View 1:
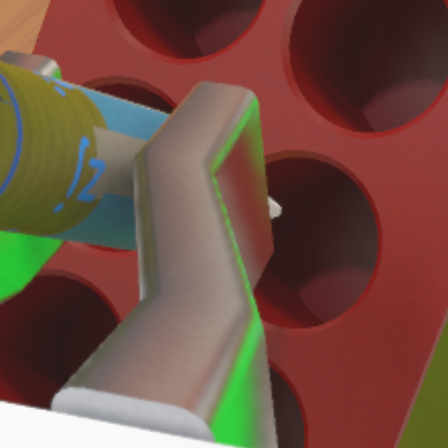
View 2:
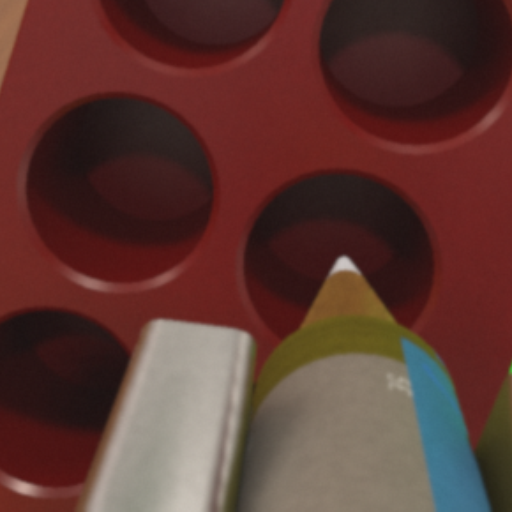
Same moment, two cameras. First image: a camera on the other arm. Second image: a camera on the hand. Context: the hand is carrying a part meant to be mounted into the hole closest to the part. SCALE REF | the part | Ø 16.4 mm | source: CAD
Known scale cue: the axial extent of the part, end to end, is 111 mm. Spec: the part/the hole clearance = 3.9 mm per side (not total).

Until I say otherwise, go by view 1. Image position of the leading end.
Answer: (275, 210)
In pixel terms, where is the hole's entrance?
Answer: (294, 242)
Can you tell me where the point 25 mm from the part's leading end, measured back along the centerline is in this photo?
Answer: (201, 193)
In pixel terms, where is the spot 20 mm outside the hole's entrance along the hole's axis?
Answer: (240, 231)
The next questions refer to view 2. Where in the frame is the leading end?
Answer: (343, 263)
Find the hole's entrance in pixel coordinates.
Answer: (338, 269)
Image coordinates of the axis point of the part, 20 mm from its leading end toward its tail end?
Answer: (348, 332)
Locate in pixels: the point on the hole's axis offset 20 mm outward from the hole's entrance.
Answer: (342, 332)
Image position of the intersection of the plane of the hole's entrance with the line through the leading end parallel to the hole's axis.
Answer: (342, 240)
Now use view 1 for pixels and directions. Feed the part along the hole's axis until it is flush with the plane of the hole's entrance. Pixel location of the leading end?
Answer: (298, 215)
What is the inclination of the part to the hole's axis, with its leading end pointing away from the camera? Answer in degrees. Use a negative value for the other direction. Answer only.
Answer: -0.1
